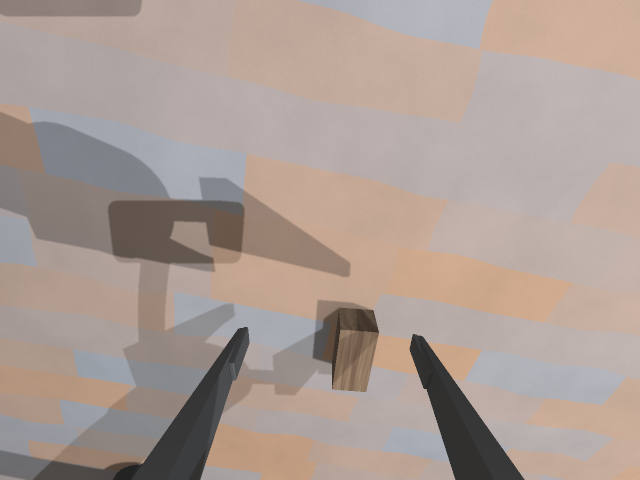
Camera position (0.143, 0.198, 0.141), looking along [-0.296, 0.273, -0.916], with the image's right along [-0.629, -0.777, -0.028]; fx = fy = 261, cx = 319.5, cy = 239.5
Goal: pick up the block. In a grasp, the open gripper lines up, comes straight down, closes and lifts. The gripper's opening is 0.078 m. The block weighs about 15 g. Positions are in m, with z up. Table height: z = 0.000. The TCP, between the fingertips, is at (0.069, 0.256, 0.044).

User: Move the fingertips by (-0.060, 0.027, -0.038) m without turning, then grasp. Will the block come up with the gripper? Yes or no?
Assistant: Yes

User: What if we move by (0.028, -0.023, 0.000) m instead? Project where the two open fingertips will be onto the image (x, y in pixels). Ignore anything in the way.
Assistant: (241, 270) and (423, 277)

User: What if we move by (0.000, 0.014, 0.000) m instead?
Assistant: (229, 347) and (385, 354)

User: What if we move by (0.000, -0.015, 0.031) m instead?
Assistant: (254, 378) and (472, 388)

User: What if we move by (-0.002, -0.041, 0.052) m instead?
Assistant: (308, 413) and (611, 427)

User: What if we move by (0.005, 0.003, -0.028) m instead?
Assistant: (251, 296) and (386, 301)

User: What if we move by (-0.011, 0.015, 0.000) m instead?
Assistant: (243, 360) and (396, 367)

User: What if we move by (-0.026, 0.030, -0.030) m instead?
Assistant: (257, 345) and (377, 351)
